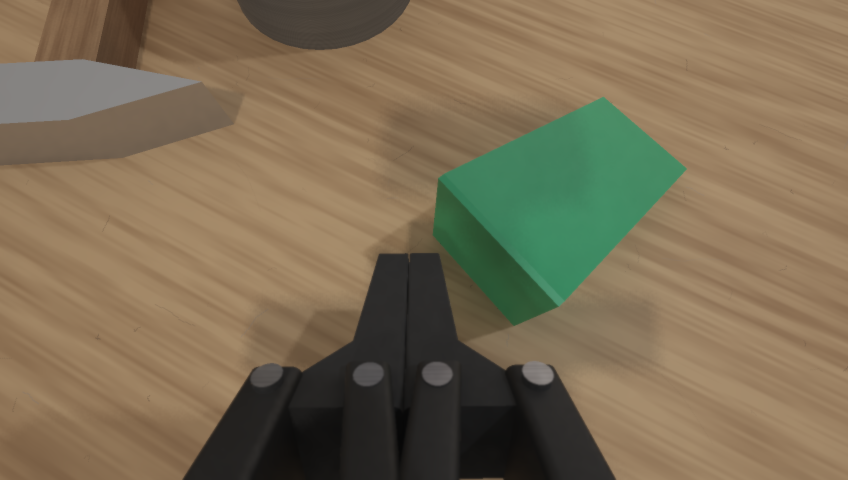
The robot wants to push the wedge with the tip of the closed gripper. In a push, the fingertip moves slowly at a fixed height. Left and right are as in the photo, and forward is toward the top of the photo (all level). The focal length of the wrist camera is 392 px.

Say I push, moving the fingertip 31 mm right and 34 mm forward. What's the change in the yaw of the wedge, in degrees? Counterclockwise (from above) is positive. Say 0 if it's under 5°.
-18

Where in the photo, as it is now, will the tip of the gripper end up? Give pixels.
(520, 164)
